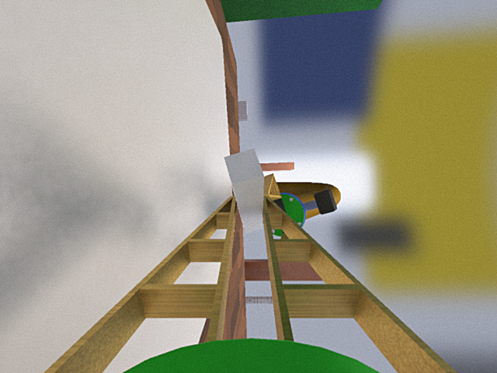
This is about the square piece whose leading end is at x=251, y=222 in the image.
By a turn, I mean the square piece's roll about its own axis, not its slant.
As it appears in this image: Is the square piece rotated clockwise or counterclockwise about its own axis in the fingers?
Counterclockwise

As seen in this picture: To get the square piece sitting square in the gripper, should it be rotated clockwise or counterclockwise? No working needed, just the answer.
Clockwise
